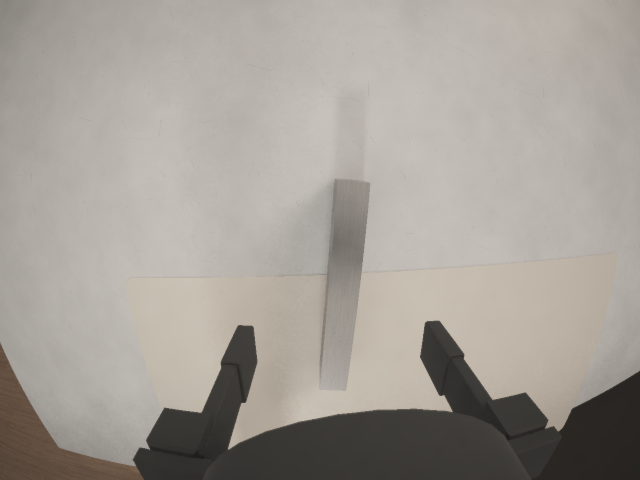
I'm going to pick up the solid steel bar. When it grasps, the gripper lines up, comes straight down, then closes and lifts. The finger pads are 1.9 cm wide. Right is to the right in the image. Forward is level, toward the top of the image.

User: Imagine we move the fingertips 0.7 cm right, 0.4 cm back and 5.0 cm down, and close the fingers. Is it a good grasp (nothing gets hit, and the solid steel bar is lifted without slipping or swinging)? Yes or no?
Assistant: No

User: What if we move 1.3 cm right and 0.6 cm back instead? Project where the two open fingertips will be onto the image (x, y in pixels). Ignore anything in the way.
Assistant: [283, 356] and [444, 348]

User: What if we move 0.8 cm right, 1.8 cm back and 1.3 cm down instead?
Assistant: [277, 360] and [424, 355]

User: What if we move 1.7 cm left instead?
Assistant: [220, 343] and [387, 342]

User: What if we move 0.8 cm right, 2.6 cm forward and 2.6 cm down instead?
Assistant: [276, 276] and [427, 273]

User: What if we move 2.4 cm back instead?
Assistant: [260, 384] and [415, 379]

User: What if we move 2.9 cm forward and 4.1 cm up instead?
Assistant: [227, 333] and [466, 326]

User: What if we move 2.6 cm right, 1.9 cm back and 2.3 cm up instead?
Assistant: [310, 407] and [480, 391]

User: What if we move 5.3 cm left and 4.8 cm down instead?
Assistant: [188, 301] and [313, 302]
